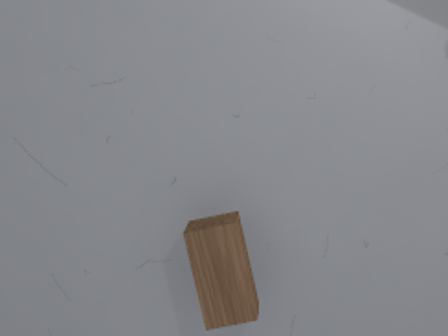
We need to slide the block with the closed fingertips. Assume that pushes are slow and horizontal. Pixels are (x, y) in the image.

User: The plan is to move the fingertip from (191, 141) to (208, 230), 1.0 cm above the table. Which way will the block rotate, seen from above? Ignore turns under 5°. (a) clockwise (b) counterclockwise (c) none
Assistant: c
